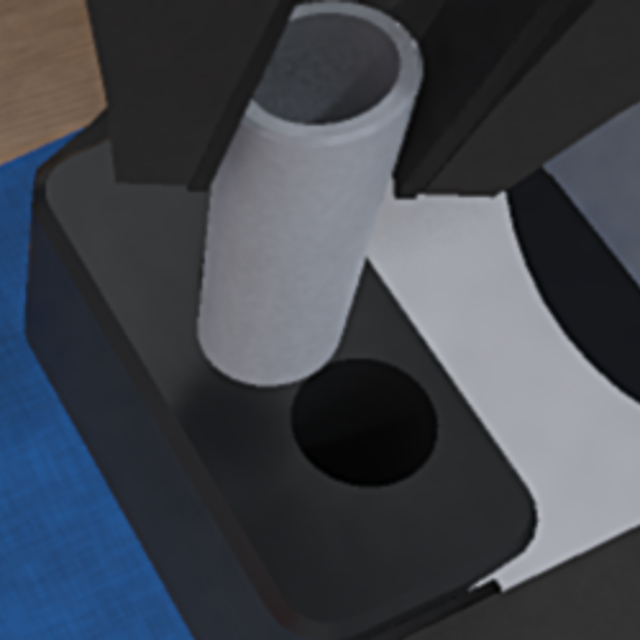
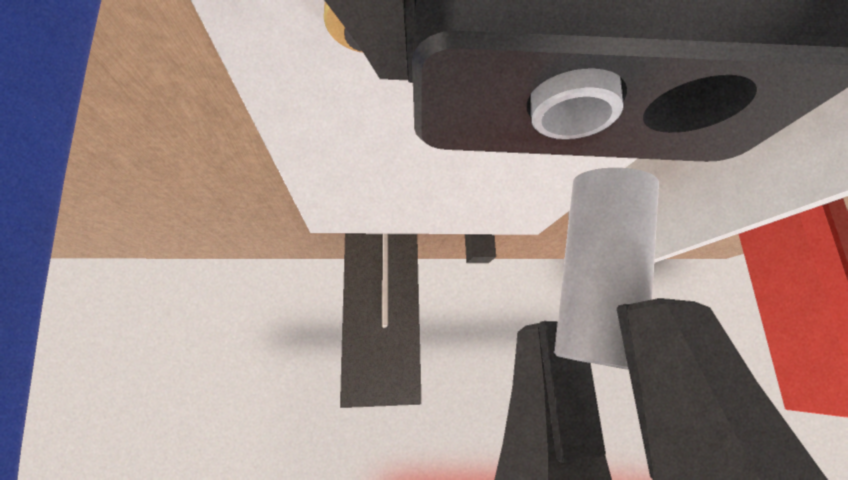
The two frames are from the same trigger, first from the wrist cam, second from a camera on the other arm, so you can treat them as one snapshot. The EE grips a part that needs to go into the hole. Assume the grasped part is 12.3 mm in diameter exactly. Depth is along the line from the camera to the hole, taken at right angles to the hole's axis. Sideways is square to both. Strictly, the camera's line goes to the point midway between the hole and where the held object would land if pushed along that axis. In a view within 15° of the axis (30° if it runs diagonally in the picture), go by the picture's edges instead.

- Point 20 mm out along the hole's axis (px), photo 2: x=719, y=238
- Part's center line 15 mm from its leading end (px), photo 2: x=606, y=276
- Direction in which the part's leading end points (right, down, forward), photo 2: [0.18, -0.96, 0.20]
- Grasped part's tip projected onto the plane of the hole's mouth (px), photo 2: x=609, y=132
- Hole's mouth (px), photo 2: x=696, y=107
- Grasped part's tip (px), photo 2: x=614, y=183
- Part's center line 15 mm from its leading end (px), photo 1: x=292, y=207
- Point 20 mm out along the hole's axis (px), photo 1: x=455, y=303
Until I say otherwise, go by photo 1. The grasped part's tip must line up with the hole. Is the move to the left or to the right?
Right
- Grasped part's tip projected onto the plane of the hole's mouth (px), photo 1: x=244, y=376
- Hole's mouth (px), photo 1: x=363, y=421
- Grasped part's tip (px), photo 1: x=268, y=326
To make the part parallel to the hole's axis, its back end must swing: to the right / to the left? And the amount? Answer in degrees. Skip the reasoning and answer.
Right, 9°
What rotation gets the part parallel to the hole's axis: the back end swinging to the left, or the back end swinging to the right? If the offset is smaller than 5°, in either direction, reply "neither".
Right
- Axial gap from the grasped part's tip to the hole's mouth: 9.1 mm
